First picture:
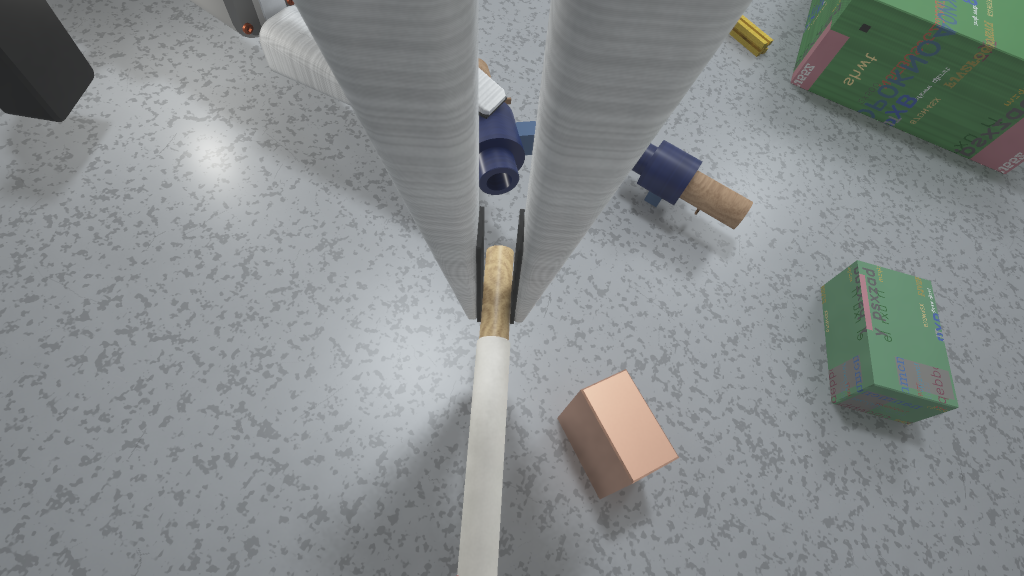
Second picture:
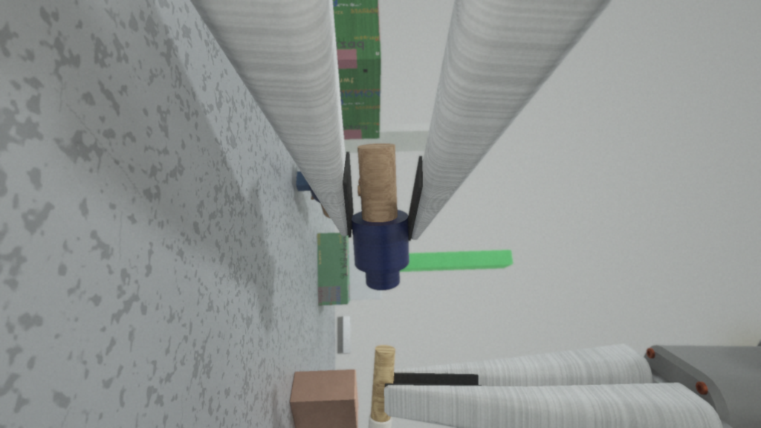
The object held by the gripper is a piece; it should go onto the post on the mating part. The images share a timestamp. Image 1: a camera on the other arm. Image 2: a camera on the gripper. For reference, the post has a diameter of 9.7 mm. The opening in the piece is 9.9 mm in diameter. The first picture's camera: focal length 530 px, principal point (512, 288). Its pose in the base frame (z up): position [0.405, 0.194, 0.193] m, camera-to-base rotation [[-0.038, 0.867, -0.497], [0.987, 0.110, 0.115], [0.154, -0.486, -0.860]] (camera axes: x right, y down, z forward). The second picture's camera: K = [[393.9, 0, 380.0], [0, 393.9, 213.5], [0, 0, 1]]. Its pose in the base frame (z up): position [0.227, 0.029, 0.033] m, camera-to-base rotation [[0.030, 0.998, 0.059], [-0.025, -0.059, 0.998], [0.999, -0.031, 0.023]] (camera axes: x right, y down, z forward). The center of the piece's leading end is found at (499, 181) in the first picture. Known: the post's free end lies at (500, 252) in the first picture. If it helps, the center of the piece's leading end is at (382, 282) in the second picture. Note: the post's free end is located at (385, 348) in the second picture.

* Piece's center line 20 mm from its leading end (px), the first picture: (489, 143)
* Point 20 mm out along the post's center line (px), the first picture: (503, 204)
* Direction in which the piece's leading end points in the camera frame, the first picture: [0.21, 0.86, -0.47]
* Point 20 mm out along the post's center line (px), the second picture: (388, 307)
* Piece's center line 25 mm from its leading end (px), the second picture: (380, 231)
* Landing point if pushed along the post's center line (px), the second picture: (378, 350)
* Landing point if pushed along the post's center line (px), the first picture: (493, 255)

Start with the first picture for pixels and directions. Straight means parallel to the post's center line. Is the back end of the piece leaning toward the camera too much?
No

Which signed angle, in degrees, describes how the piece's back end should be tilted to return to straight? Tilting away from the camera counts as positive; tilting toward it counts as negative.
-6°

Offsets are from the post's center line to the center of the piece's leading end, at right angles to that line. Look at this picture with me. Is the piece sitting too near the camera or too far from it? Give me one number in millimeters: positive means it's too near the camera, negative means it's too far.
-3.1 mm

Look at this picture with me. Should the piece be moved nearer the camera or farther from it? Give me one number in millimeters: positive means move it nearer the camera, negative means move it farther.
+3.1 mm

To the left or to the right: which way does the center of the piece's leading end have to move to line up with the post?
Right

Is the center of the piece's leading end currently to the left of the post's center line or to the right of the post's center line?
Left

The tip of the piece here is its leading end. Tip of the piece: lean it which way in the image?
Left

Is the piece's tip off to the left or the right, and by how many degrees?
The right, 15°
